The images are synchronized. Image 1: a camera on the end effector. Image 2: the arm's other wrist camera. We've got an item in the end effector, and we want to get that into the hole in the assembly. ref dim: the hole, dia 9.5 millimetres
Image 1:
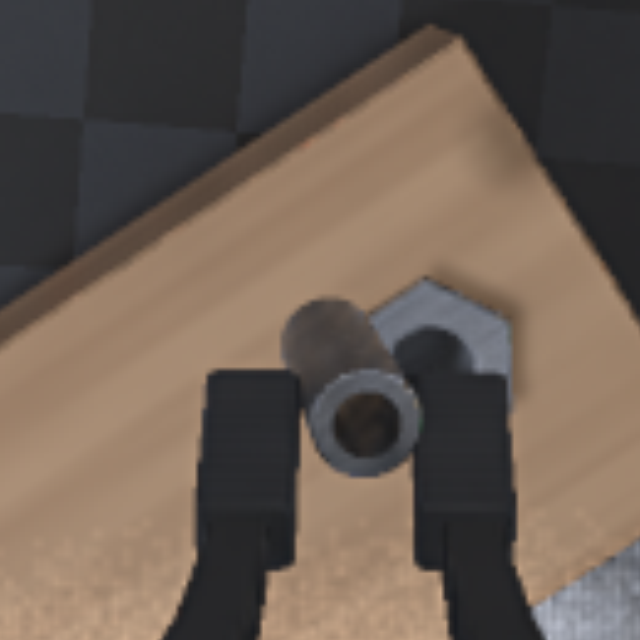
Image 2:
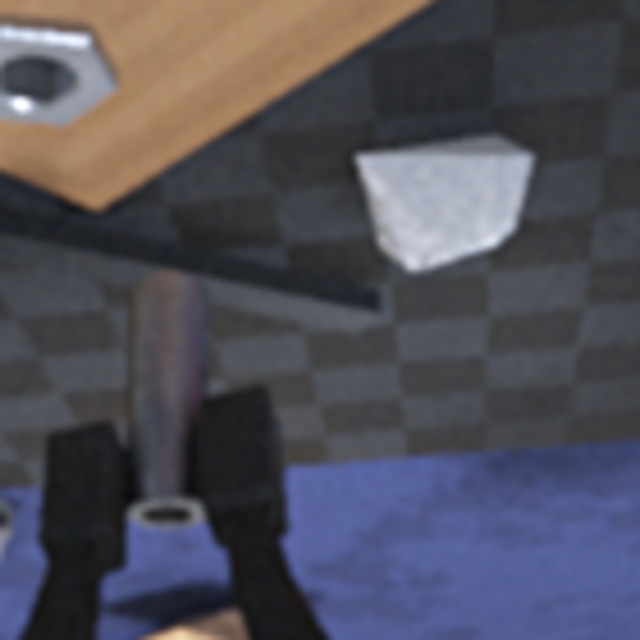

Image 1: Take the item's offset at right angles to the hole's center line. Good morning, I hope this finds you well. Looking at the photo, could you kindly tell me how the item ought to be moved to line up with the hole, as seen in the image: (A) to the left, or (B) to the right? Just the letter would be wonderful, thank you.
B
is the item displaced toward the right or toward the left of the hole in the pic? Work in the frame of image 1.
toward the left
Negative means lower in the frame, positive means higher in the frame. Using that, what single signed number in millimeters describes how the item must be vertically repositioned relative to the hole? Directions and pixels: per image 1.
-8.6 mm
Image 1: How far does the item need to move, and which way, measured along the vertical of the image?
8.6 mm toward the bottom
